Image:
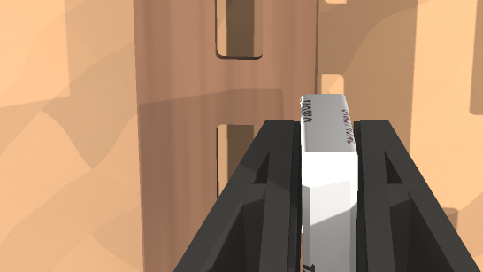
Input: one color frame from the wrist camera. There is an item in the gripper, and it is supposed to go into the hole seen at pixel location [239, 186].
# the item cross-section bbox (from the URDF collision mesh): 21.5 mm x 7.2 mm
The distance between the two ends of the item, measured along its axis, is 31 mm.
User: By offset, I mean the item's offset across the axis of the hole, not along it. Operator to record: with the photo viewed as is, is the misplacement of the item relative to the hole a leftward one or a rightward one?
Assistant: Rightward
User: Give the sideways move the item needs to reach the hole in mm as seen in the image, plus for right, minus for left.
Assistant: -13.2 mm
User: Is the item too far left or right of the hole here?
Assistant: right
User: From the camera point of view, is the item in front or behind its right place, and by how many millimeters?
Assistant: In front, 10.1 mm
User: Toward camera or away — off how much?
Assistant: 10.1 mm toward the camera.
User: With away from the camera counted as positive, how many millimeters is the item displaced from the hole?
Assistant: -10.1 mm
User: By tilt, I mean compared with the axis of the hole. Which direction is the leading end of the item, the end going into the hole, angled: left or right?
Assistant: left
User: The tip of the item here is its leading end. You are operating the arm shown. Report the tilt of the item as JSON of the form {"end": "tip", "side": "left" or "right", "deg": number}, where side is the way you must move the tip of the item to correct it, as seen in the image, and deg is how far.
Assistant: {"end": "tip", "side": "right", "deg": 2}
